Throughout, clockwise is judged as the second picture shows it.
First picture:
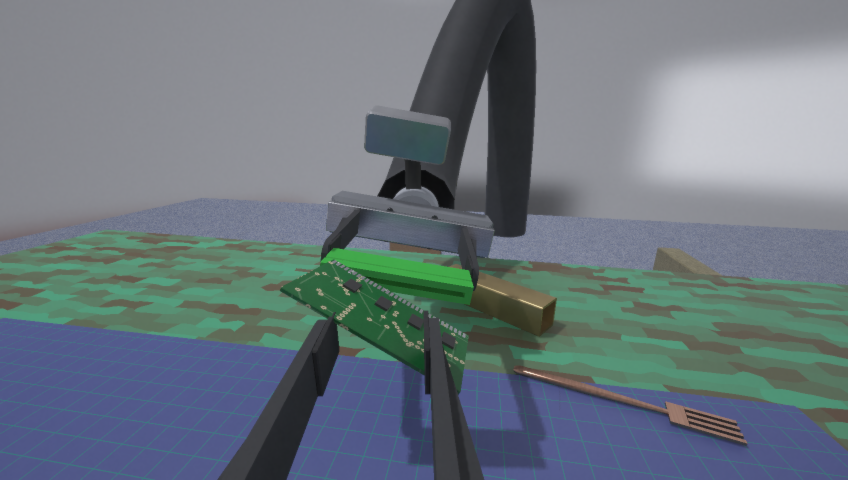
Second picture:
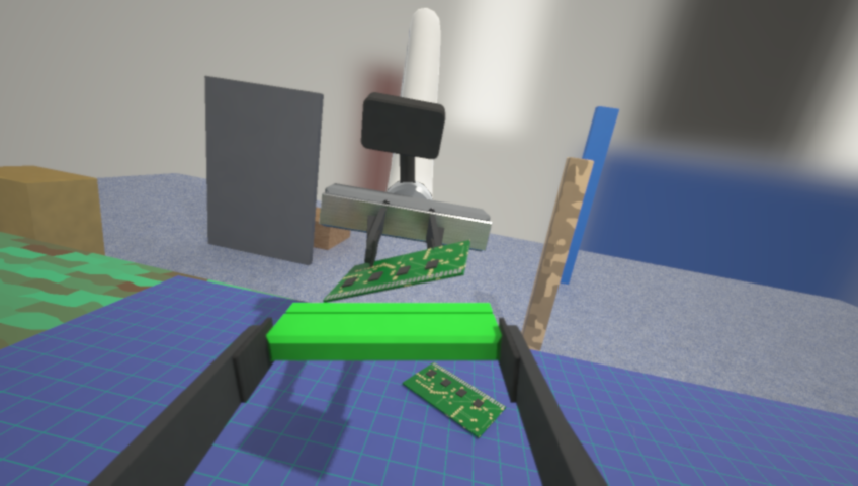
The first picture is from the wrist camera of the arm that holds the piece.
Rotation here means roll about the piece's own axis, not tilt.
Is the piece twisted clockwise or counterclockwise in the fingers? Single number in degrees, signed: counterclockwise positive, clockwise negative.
28
